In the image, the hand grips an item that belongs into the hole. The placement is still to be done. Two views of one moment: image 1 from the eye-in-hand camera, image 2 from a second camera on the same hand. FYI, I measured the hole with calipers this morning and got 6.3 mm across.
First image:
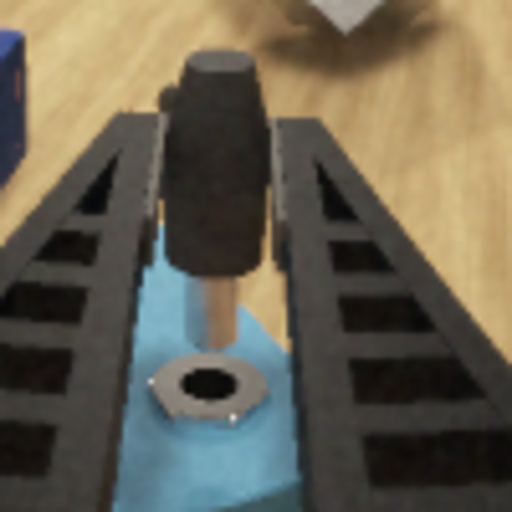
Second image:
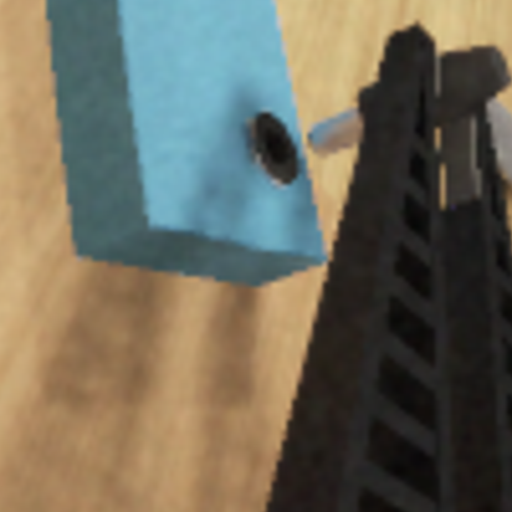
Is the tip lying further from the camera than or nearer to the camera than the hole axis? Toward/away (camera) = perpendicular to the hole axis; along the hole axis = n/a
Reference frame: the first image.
Nearer
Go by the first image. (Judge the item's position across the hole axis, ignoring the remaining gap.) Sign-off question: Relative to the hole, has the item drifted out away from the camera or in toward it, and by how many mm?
In toward the camera, 2.4 mm
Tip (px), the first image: (211, 341)
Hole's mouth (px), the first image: (209, 384)
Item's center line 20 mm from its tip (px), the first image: (216, 176)
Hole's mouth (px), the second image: (276, 147)
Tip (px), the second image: (315, 142)
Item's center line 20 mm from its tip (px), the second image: (426, 96)
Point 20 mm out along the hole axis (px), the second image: (382, 102)
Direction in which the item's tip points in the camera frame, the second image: [-0.85, 0.37, 0.37]
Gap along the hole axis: 7.7 mm
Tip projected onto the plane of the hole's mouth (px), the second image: (275, 159)
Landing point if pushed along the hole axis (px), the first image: (209, 397)
